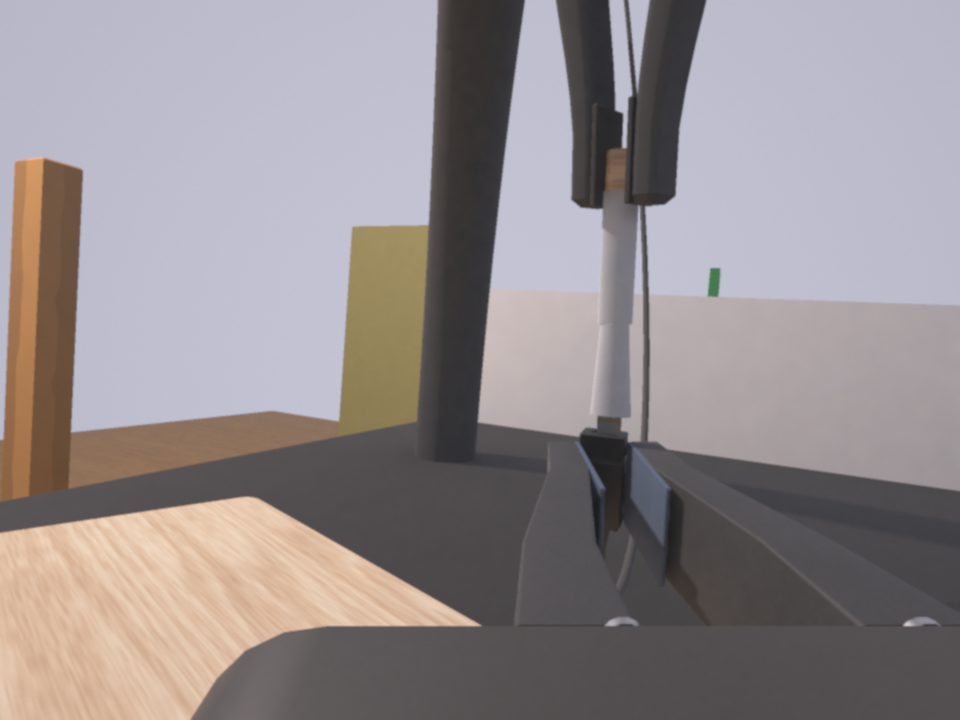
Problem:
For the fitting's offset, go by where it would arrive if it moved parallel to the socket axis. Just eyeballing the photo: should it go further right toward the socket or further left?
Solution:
It should go further left.
